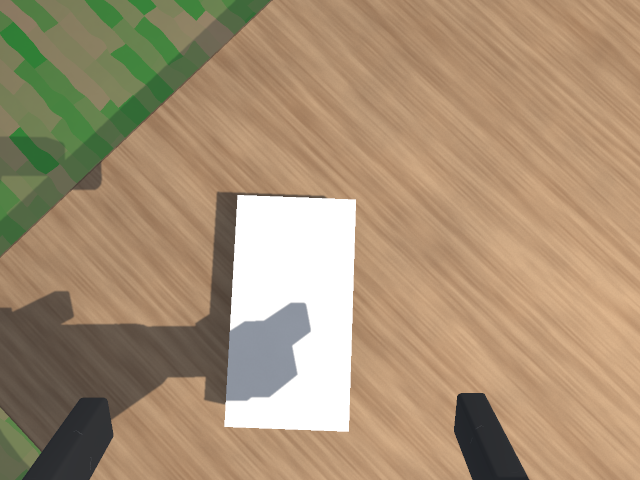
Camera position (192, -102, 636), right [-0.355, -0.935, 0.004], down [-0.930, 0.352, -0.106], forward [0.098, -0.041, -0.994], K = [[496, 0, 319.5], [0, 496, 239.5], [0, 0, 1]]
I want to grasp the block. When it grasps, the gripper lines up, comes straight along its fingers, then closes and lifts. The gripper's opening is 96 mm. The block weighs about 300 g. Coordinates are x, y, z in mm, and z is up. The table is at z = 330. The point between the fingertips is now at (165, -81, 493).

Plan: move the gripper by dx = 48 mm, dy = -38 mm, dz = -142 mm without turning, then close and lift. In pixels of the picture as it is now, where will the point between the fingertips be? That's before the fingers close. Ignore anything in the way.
(333, 249)

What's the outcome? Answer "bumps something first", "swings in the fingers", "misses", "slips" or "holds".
bumps something first
